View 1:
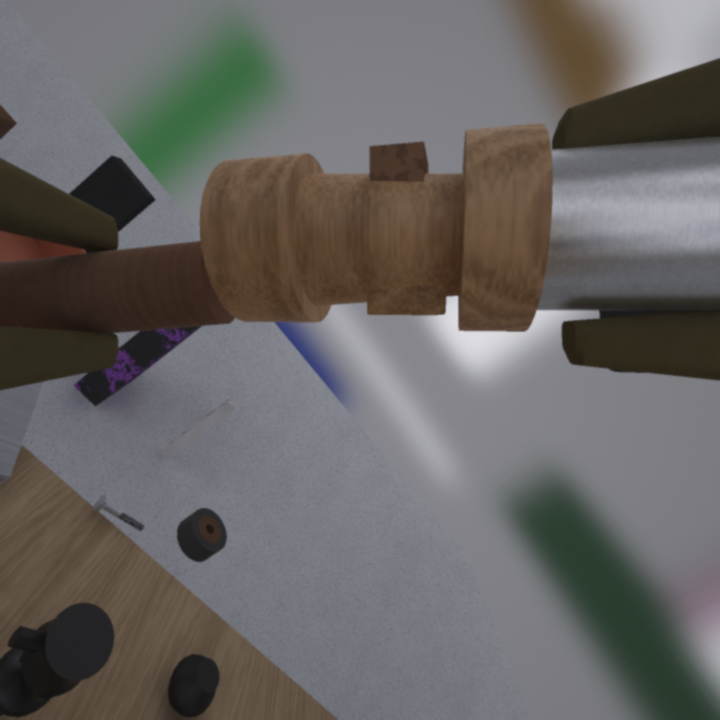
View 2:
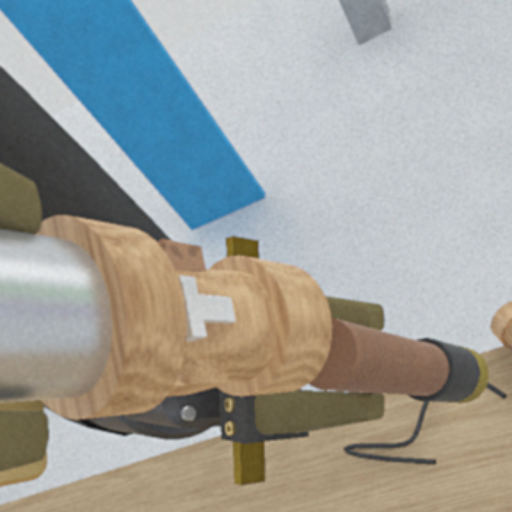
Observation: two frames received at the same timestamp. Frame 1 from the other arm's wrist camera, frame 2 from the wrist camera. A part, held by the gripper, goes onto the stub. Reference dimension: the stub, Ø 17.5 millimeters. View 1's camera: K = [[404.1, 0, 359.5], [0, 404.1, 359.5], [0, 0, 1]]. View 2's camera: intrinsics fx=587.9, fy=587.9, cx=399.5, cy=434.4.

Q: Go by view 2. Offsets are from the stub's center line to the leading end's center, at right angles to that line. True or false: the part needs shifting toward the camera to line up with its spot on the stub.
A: True
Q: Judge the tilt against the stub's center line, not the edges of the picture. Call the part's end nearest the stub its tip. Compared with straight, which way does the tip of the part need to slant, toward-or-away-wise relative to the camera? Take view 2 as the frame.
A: Away from the camera
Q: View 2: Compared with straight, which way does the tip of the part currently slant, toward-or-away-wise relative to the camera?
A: Toward the camera
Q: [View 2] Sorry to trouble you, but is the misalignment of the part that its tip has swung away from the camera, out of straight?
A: No
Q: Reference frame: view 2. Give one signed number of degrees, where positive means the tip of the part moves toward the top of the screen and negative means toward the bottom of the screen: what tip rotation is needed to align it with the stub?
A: -6
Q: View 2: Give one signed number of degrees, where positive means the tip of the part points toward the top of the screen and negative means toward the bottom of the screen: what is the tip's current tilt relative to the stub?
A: 6
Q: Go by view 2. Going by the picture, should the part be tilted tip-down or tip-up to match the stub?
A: tip-down
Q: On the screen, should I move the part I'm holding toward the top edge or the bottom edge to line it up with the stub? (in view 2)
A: bottom
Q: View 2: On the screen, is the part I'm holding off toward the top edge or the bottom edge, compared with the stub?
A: top
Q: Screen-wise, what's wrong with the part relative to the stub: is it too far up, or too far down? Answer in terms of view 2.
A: It's too far up on the screen.
